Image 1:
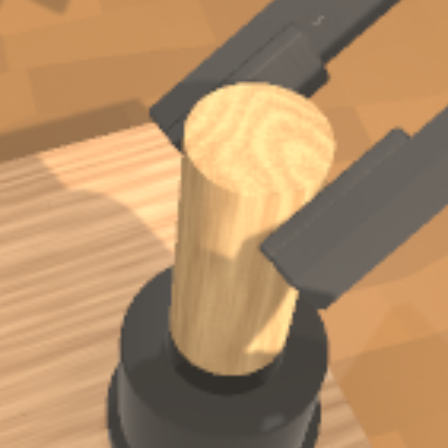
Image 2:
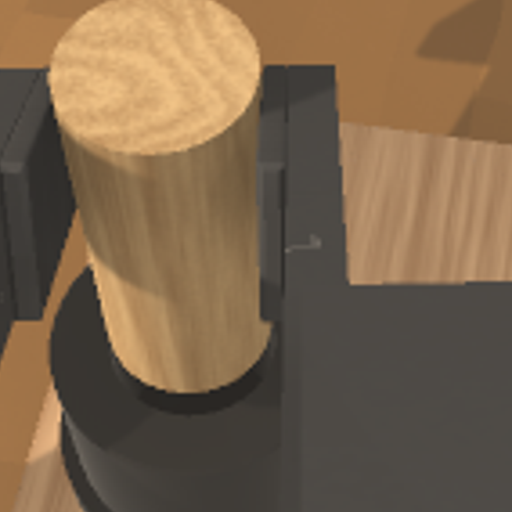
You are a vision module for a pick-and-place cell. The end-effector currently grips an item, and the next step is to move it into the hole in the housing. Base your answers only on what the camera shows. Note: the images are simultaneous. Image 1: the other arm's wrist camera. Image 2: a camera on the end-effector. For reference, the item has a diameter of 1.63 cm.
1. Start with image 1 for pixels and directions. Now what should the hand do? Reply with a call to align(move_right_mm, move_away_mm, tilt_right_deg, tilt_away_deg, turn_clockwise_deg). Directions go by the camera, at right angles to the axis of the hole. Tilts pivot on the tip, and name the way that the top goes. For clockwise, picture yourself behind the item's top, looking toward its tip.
align(-0.1, -0.2, 0, 0, 0)
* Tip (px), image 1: (228, 322)
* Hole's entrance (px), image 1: (225, 340)
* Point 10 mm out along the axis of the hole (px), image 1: (231, 304)
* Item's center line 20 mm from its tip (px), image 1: (242, 239)
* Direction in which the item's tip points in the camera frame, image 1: [-0.08, 0.62, 0.78]
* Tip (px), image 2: (189, 319)
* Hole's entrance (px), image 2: (192, 341)
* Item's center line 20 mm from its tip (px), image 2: (173, 207)
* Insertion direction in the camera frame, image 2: [0.00, 0.66, 0.75]
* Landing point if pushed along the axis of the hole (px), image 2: (193, 342)
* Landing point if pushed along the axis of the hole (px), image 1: (225, 339)
